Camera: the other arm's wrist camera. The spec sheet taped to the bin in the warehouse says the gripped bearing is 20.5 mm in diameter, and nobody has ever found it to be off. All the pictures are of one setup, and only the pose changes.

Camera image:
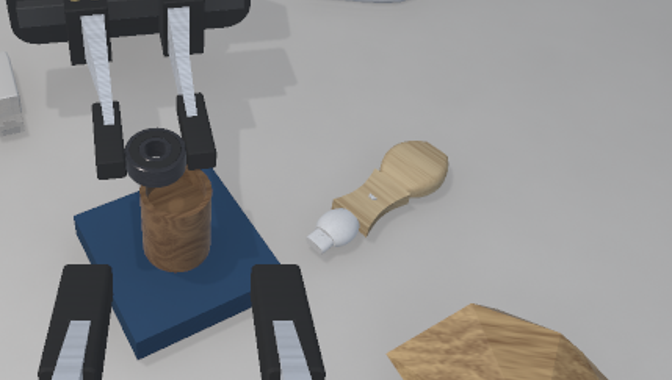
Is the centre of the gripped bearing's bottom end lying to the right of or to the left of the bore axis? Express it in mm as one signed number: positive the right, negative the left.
-6.5
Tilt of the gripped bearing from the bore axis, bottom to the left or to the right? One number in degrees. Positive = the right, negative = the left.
0.0
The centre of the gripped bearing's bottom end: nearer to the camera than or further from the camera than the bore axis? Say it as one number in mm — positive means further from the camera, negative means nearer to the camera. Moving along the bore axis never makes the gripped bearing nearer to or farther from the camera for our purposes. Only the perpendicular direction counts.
2.8
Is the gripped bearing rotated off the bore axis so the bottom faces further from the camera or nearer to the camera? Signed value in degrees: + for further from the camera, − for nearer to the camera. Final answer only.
0.0
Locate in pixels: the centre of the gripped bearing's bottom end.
(156, 164)
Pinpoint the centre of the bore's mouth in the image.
(175, 189)
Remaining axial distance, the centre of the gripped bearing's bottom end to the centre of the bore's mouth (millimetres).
9.8 mm

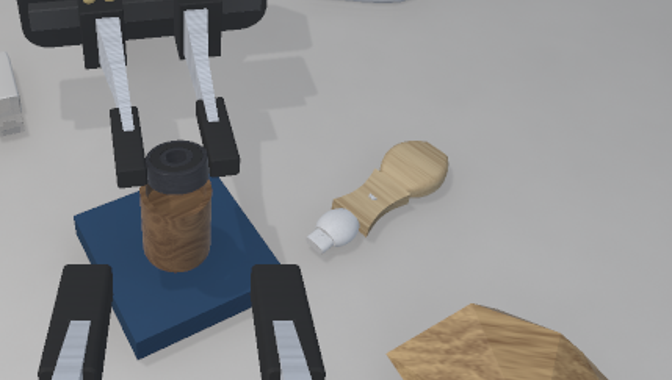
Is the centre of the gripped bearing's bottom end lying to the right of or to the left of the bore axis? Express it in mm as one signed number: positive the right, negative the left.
0.9
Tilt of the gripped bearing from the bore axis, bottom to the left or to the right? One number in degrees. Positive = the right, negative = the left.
4.1
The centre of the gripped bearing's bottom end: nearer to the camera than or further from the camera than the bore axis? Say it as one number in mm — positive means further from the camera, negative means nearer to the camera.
-5.3
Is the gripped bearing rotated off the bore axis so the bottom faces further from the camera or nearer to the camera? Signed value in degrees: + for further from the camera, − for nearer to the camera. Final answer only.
-14.1
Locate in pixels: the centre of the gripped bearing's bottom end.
(178, 176)
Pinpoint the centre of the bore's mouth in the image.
(175, 189)
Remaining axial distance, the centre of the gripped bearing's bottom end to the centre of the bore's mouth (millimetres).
12.8 mm

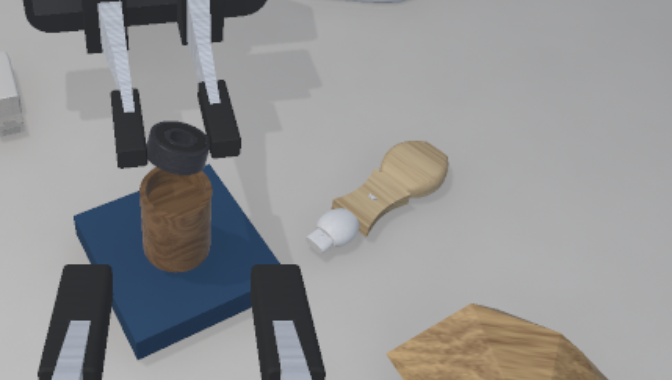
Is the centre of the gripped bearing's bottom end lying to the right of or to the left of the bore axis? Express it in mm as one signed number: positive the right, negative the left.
0.0
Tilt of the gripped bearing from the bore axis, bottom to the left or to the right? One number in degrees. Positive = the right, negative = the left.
-13.6
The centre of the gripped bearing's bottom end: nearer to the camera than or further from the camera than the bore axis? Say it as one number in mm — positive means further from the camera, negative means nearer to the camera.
-0.1
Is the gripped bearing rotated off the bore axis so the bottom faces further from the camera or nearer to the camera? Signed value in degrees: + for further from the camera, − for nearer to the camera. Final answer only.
-14.5
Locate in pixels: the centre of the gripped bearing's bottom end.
(175, 156)
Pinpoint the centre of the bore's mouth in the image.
(175, 189)
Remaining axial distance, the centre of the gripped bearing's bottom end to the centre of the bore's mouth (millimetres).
16.7 mm
